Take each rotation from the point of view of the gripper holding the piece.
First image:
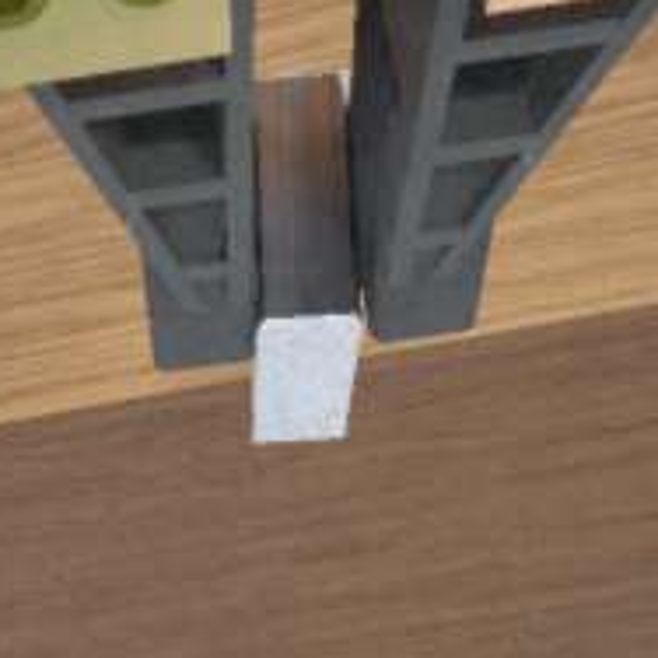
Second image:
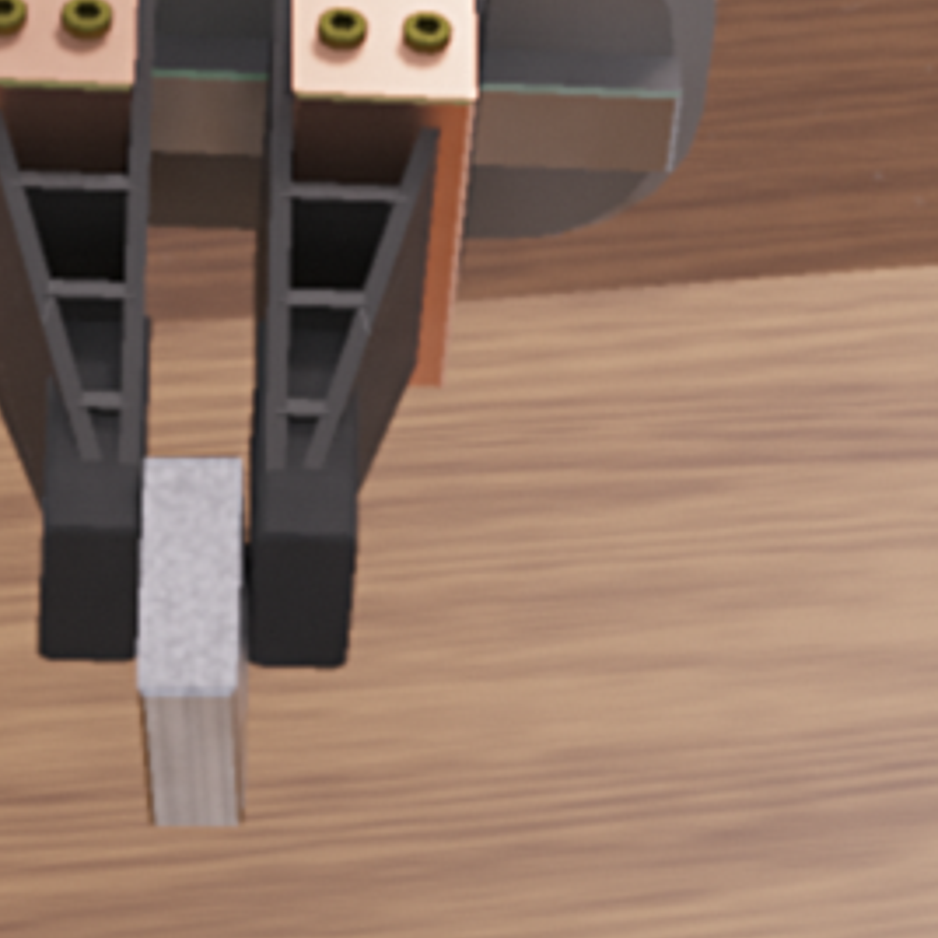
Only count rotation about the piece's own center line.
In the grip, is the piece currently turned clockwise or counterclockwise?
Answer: Clockwise
